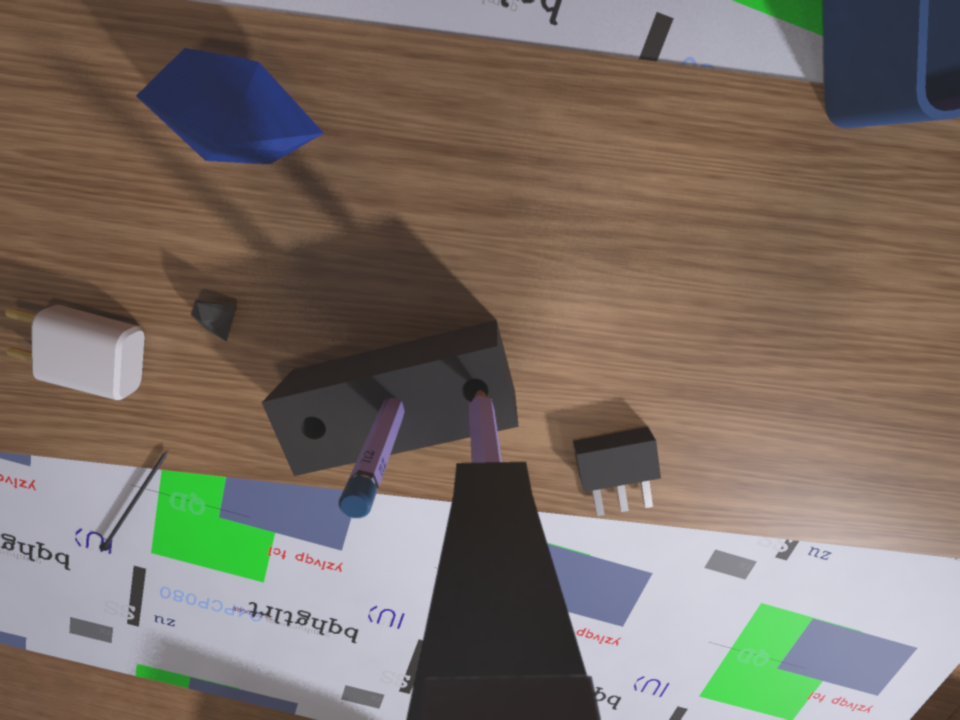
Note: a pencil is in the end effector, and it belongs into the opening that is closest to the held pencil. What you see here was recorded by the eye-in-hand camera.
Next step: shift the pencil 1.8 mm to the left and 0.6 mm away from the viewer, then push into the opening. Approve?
No. Tilt the pencil's tail end 3.4 degrees to the left, pivoting on its leading end. Then make that move, and slide it straight in.
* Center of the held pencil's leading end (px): [479, 389]
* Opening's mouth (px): [475, 390]
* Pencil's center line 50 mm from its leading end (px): [486, 453]
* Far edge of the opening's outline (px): [474, 402]
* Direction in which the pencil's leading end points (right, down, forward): [-0.04, -0.35, 0.94]
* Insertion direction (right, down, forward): [0.02, -0.35, 0.94]
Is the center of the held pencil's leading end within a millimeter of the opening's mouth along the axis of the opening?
Yes
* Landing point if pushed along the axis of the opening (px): [479, 389]
